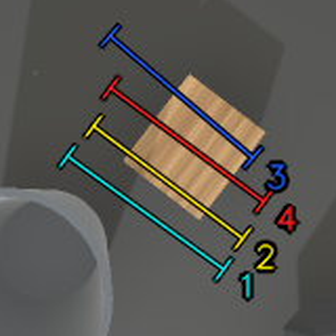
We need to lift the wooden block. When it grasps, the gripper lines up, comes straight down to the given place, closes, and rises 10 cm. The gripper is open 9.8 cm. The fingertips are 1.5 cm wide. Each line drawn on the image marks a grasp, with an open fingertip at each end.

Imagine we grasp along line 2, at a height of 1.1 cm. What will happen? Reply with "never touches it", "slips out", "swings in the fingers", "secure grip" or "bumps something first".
secure grip
